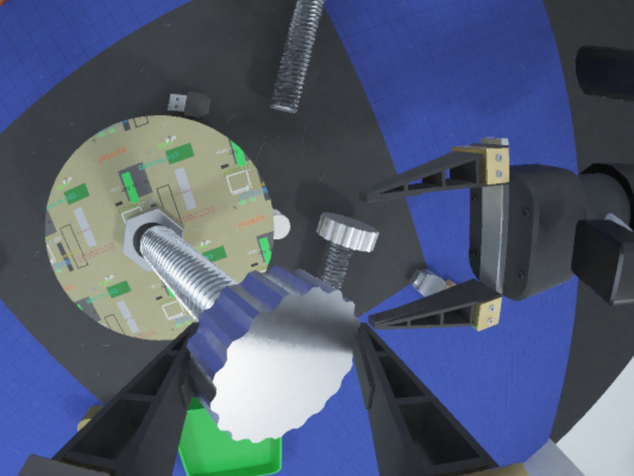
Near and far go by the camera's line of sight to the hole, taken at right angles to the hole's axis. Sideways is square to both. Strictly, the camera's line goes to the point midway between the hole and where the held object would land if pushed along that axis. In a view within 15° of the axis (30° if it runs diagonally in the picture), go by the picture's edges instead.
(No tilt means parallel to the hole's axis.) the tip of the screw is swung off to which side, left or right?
left

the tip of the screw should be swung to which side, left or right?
right

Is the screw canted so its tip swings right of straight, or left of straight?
Left

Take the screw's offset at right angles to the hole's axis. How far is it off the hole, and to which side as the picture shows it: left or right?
2.9 mm to the right

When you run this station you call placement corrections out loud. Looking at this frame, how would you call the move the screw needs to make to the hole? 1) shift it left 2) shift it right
1

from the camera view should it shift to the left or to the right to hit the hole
to the left
